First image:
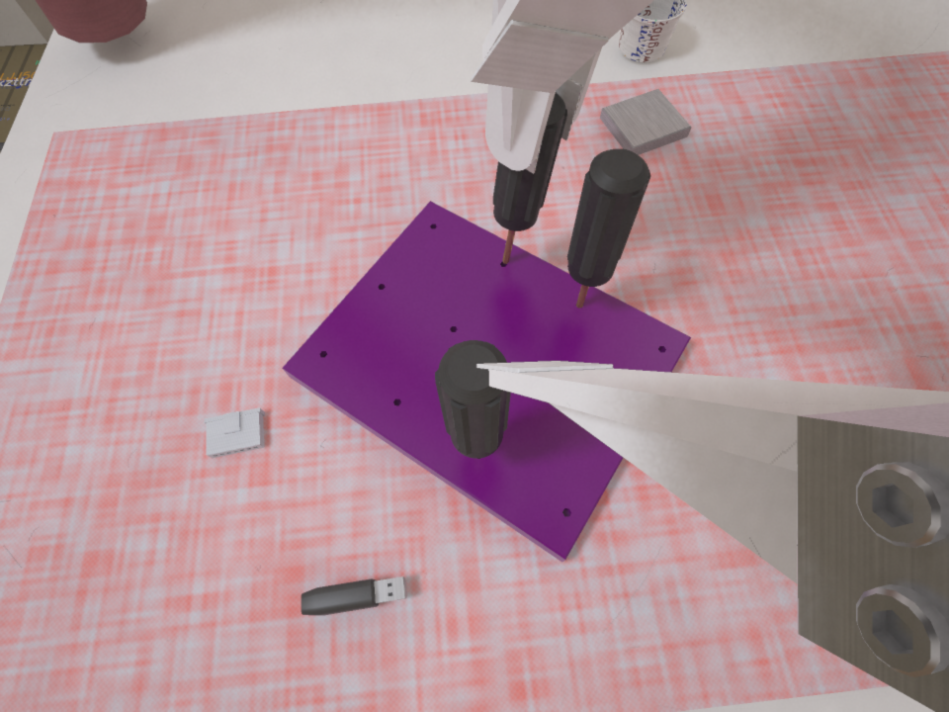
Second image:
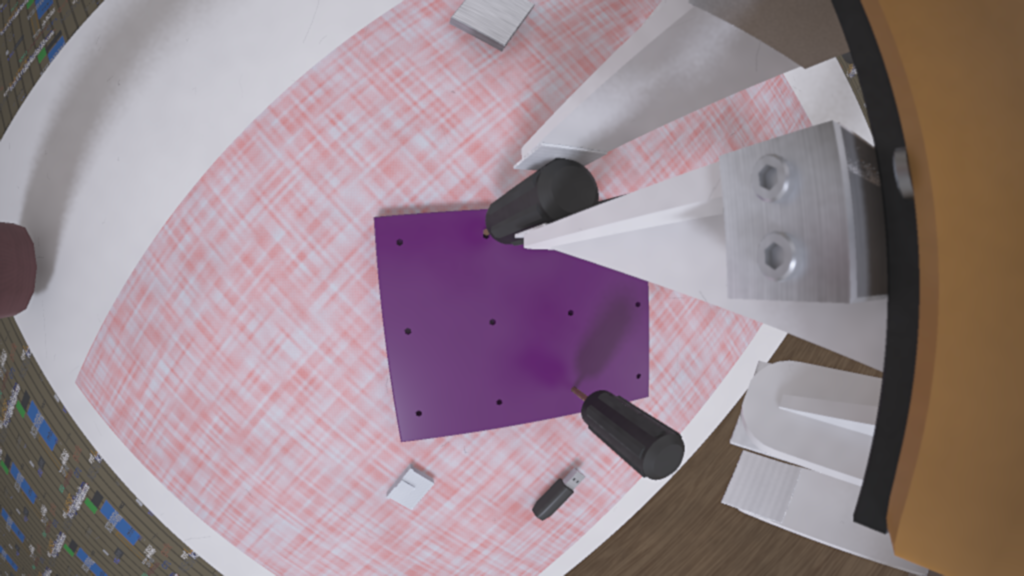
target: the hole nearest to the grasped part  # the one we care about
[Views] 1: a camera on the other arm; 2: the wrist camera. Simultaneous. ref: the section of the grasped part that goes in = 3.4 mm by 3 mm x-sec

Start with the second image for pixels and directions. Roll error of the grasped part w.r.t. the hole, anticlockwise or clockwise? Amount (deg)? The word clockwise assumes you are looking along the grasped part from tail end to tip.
Unclear from this view: probably between 23.0 degrees clockwise and 13.0 degrees anticlockwise. I'd look again from closer, or from another side.

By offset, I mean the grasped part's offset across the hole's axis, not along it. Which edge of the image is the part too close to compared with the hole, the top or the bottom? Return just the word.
top

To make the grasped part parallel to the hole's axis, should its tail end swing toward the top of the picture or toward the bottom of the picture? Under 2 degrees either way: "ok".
down

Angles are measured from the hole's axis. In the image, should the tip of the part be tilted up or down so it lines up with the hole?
up

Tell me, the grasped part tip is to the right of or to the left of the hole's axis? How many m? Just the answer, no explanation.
0.000 m

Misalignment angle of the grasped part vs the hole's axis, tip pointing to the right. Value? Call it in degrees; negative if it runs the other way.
-3.6

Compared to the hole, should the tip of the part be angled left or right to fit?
Right.
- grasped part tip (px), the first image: (505, 261)
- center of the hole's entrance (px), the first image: (503, 264)
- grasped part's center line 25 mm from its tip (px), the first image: (512, 229)
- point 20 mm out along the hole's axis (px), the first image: (504, 239)
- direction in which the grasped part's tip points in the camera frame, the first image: [-0.07, 0.44, 0.89]
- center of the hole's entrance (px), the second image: (486, 235)
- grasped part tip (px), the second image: (486, 232)
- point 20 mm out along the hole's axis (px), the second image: (494, 233)
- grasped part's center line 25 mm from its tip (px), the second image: (500, 224)
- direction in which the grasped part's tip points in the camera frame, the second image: [-0.32, -0.02, 0.95]
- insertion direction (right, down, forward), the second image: [-0.26, -0.09, 0.96]
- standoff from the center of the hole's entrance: 0.000 m
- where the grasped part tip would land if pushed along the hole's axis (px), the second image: (486, 232)
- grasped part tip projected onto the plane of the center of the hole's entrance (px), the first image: (505, 261)

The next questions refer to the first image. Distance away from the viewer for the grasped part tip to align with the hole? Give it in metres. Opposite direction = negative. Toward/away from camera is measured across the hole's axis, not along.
-0.002

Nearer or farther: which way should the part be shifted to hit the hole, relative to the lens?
Nearer
